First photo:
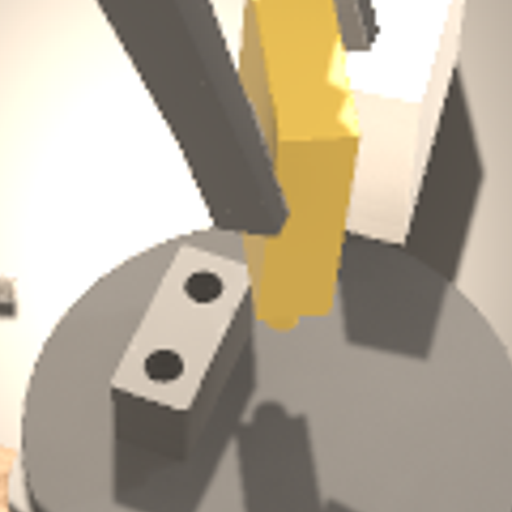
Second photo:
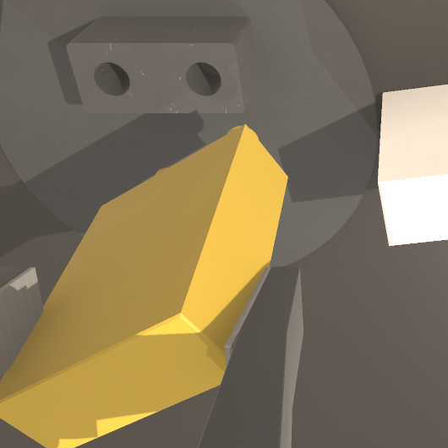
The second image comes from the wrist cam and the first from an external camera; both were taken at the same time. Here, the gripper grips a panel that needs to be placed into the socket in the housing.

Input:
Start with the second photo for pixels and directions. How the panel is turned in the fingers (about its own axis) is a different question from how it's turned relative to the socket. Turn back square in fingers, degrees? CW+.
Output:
+29.9°
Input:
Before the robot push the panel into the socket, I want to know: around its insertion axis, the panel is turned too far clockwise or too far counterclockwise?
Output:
Too far counterclockwise
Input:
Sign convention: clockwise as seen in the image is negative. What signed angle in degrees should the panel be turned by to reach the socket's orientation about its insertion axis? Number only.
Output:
-29.9
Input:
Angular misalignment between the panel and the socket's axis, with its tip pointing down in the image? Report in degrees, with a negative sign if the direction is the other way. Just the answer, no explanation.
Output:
-2.7
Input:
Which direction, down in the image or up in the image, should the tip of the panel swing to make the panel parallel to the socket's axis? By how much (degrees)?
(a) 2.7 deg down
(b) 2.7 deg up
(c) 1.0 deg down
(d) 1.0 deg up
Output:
a
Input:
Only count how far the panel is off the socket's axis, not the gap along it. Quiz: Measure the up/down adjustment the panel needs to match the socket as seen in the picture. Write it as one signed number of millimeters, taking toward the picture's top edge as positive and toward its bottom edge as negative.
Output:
+17.3 mm
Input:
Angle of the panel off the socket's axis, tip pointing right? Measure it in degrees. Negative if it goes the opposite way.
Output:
-1.1
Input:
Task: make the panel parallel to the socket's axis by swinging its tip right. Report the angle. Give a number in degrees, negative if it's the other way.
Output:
1.1
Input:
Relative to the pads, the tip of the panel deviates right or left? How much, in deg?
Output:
Left, 1.1 deg
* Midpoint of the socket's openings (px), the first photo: (183, 326)
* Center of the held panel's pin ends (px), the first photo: (273, 274)
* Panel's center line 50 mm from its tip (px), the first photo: (291, 139)
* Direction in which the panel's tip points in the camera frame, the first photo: [-0.03, 0.49, 0.87]
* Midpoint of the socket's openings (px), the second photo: (157, 79)
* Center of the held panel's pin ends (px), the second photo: (206, 159)
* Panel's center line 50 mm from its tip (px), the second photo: (156, 283)
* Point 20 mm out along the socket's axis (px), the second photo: (133, 110)
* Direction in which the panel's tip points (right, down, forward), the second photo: [-0.02, -0.62, 0.78]
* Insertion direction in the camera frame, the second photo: [0.00, -0.59, 0.81]
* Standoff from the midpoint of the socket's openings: 13.1 mm
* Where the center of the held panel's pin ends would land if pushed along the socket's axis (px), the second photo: (217, 137)
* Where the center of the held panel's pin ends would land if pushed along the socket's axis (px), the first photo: (272, 306)
